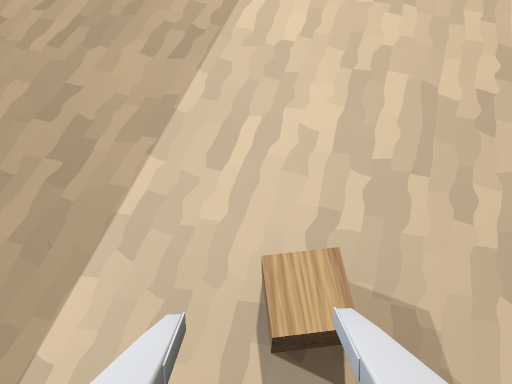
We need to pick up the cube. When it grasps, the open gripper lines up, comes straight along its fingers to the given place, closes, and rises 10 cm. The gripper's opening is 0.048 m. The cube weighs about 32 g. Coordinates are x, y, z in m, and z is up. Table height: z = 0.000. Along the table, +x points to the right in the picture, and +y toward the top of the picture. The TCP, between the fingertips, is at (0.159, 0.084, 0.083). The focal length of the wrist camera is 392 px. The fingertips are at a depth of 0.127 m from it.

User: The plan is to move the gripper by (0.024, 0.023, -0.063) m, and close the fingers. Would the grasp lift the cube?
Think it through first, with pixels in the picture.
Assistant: Open fingertips: (259, 305) and (357, 302)
Their height above the table: 0.020 m
Way in: clear.
The fingers overlap it by 0.026 m from their tips.
Width at the pads: 0.038 m
Once gripped, the pads press on it head-on.
Weight: about 32 g
Center of mass: (304, 301)
The pads can hold that.
Answer: Yes
